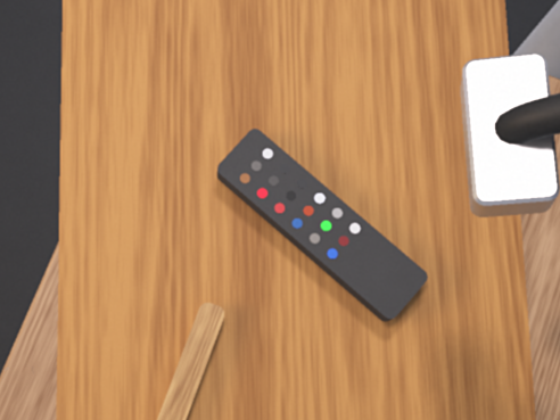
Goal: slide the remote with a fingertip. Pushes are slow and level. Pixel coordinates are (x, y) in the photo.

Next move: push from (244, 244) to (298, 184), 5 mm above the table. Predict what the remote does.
It slides, and turns clockwise by about 30° (seen from above).
